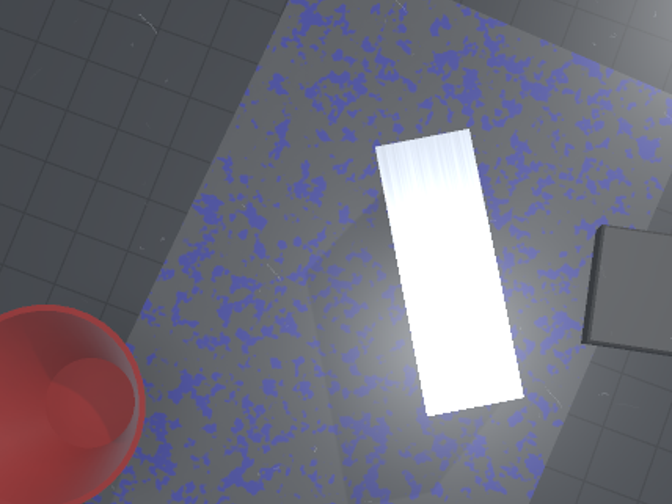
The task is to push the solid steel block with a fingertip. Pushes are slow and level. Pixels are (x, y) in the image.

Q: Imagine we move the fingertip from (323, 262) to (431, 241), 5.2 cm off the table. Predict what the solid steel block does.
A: It slides, and turns clockwise by about 20° (seen from above).
